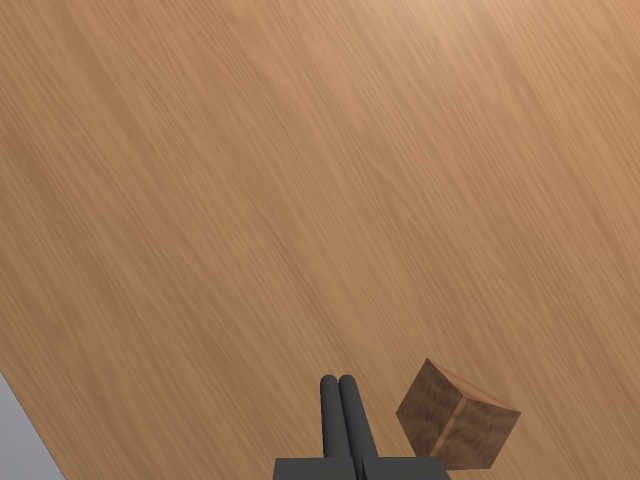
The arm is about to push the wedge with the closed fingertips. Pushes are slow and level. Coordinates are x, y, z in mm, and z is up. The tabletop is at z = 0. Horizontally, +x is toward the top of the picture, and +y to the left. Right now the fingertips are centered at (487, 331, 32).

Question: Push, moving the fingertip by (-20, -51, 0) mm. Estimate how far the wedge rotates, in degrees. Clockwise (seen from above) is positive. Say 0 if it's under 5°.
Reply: 0

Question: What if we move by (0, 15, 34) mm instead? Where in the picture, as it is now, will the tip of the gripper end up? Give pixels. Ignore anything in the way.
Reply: (295, 429)
